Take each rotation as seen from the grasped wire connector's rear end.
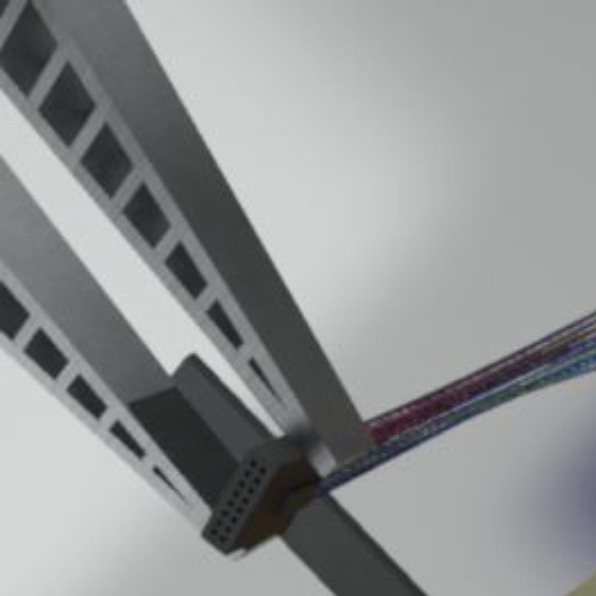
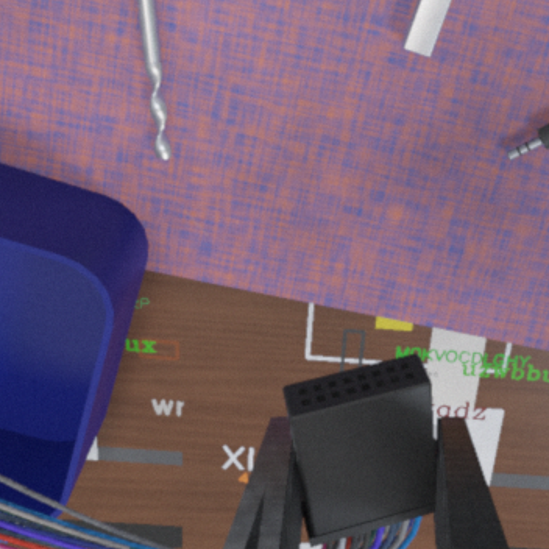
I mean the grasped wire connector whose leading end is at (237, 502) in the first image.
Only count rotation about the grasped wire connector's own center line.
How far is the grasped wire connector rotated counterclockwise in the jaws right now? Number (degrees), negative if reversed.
-15.4
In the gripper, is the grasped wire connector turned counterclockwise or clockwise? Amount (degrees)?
Clockwise, 15.4 degrees
